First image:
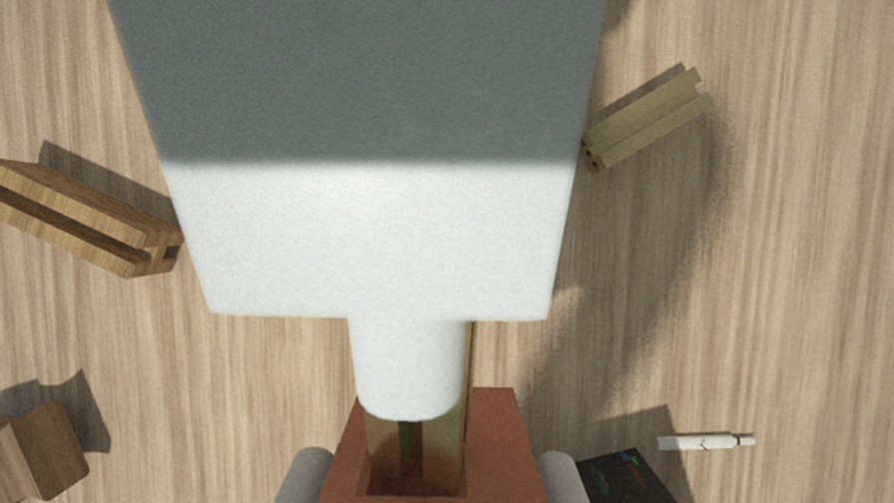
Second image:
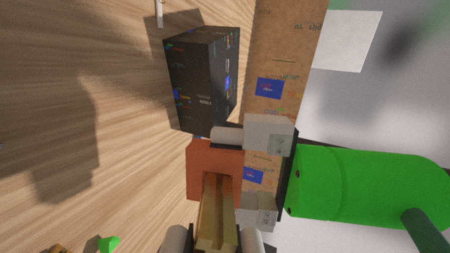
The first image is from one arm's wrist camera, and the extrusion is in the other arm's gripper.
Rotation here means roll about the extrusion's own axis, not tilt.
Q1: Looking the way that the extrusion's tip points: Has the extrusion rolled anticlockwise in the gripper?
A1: no
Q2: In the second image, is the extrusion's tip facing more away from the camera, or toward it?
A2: away
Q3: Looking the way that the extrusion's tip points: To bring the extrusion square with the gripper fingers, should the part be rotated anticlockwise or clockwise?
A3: anticlockwise
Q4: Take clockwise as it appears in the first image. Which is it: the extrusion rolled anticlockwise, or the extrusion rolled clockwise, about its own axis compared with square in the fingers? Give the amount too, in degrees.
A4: 13 degrees clockwise
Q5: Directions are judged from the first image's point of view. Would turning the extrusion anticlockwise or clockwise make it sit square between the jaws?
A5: anticlockwise
